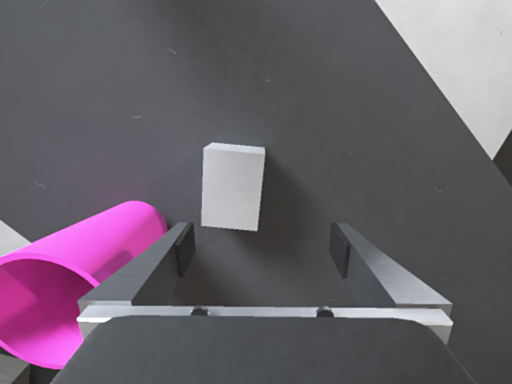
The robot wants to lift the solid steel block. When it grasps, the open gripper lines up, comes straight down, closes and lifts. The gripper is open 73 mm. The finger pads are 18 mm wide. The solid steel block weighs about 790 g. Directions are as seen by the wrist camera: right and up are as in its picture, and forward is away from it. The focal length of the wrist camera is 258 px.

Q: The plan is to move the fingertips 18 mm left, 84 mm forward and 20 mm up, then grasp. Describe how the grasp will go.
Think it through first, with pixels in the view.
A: Open fingertips: (197, 197) and (281, 197)
Their height above the table: 13 mm
Way in: clear.
The fingers overlap it by 22 mm from their tips.
Width at the pads: 45 mm
Once gripped, the pads press on it head-on.
Weight: about 790 g
Center of mass: (234, 185), 12 mm horizontally from the middle of where it's gripped
The pads can hold that.
Answer: It's held firmly, and lifts cleanly.

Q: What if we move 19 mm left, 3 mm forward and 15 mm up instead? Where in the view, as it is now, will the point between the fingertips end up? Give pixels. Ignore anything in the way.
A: (226, 207)

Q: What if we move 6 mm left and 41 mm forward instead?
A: (252, 226)
